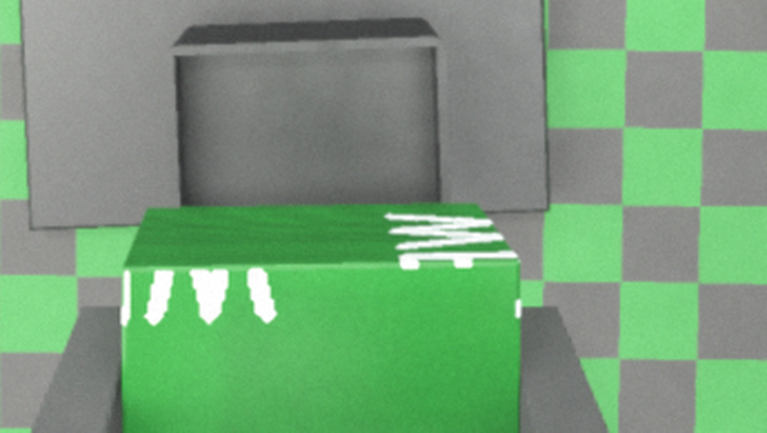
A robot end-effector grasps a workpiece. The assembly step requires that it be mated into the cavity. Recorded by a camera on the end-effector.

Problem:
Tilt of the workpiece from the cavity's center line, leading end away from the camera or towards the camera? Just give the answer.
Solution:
away
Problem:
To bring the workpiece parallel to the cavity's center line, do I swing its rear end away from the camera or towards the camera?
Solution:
away
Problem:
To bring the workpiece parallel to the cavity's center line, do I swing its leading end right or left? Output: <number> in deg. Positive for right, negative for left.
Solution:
2.7
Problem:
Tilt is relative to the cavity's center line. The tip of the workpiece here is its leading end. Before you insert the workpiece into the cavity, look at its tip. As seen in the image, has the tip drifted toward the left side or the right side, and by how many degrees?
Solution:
The left side, 2.7 degrees
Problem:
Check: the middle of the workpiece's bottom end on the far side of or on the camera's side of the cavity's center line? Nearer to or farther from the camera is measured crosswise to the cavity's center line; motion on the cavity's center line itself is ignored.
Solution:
far side
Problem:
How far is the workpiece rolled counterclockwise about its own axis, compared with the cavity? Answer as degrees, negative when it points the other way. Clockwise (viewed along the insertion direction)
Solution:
-2.1
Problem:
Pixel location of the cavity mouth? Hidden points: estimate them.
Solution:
(308, 139)
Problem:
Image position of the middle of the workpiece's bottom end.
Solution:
(313, 315)
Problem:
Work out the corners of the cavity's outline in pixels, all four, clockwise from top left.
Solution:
(173, 55), (436, 46), (442, 223), (181, 232)
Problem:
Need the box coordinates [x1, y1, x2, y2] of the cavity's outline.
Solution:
[173, 46, 442, 232]
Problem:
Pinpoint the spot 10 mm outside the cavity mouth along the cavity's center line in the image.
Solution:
(308, 155)
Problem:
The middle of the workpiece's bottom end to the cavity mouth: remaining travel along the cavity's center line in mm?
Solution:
Hard to tell when looking along the axis: probably 27 to 47 mm. A side view would help.
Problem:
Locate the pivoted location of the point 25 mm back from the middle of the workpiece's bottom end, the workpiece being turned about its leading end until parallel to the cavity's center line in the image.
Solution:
(312, 412)
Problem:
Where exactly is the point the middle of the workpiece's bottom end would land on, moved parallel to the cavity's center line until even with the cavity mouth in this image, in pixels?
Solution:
(313, 213)
